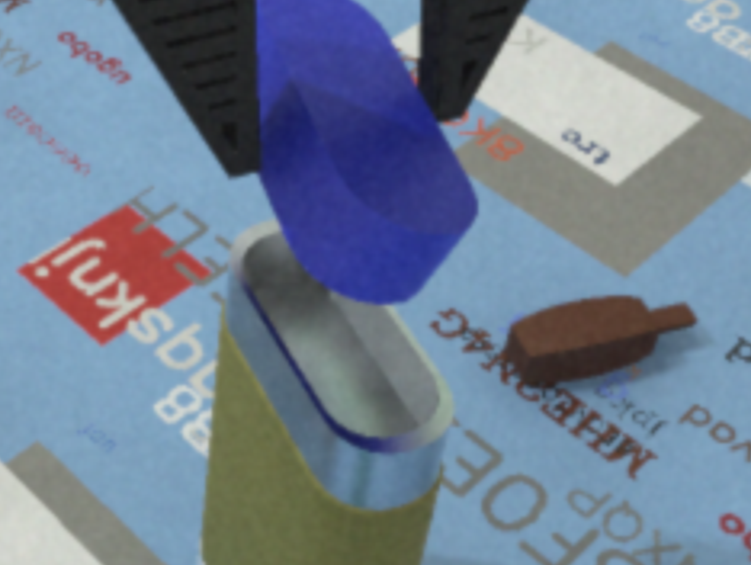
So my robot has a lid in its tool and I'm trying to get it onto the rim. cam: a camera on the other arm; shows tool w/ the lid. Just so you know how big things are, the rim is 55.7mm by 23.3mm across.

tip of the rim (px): [336, 326]
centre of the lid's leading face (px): [316, 168]
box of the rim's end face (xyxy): [231, 218, 452, 452]
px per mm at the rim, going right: 5.8
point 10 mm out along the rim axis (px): [342, 287]
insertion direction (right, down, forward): [-0.04, 0.78, 0.62]
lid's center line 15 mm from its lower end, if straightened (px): [325, 102]
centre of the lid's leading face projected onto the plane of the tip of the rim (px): [302, 269]

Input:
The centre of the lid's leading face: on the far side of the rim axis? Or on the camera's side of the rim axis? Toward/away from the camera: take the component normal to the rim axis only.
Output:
far side

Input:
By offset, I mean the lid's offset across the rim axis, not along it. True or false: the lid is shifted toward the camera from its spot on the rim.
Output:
False

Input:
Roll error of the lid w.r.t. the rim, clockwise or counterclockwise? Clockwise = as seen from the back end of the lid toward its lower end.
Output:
clockwise

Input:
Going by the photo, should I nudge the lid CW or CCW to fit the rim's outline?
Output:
Nudge it 5° CCW.

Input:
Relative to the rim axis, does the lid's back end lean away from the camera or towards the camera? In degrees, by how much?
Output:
away, 4°

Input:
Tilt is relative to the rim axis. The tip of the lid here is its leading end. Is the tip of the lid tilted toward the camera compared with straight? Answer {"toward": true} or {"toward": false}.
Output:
{"toward": true}

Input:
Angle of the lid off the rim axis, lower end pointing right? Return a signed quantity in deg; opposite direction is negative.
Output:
-21

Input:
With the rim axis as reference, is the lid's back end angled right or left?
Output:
right

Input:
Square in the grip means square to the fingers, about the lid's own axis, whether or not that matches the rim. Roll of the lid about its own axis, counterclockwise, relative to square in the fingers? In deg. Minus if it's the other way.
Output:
-1

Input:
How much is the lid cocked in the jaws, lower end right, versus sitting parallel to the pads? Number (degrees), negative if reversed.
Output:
-26

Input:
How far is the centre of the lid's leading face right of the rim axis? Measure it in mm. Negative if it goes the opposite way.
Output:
-7.4

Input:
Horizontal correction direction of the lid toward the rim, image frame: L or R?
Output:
R
